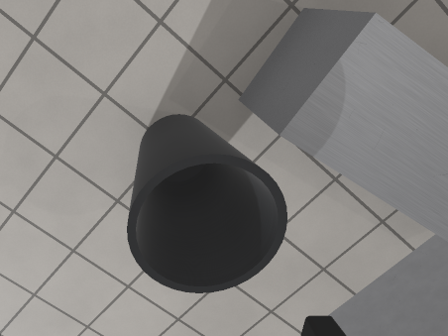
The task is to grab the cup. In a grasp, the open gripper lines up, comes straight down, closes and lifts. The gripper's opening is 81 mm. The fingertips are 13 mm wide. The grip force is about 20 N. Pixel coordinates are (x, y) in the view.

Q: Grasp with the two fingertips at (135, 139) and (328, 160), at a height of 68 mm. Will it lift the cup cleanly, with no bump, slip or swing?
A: No
